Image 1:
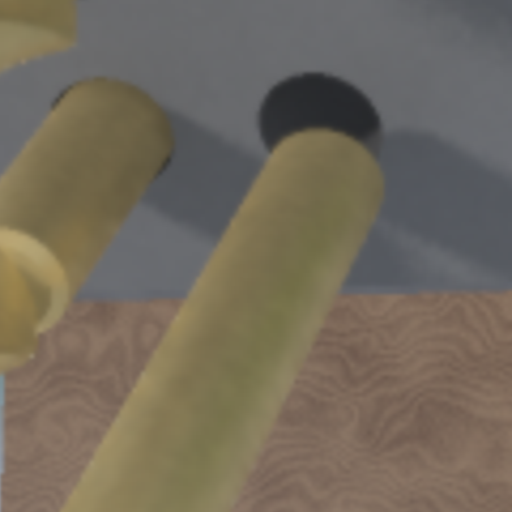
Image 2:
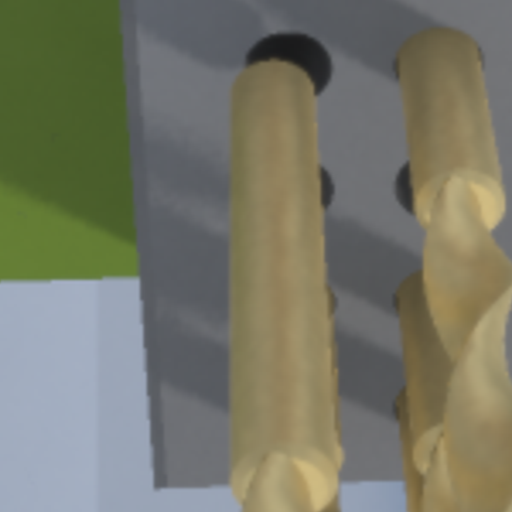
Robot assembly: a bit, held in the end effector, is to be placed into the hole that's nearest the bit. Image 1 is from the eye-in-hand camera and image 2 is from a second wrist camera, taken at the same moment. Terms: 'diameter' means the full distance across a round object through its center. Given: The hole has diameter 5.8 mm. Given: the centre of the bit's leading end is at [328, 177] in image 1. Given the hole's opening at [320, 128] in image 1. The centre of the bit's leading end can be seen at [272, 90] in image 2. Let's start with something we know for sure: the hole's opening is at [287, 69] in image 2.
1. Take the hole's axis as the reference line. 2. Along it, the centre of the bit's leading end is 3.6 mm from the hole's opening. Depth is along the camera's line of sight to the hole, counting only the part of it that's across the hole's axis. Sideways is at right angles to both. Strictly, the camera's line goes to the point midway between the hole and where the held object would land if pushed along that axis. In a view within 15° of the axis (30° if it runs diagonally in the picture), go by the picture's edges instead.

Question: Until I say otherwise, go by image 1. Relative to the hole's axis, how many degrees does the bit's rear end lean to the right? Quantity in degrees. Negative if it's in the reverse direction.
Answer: 0
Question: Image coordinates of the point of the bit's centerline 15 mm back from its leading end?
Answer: [242, 336]
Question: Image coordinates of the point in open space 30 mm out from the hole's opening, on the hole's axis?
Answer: [129, 468]
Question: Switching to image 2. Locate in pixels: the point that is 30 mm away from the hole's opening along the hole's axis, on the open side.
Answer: [301, 389]
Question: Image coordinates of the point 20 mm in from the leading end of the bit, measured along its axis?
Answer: [278, 298]
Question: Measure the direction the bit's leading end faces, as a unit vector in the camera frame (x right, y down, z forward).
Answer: [-0.02, -0.48, 0.88]
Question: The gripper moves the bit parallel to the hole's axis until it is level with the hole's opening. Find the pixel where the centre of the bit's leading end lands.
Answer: [271, 59]
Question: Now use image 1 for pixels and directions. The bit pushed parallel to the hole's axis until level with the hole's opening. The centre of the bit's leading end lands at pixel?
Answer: [345, 143]
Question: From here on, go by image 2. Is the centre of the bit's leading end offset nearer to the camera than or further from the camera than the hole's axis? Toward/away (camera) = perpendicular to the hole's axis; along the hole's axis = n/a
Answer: nearer
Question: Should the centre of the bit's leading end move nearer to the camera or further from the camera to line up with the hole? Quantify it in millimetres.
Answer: 0.8 mm further
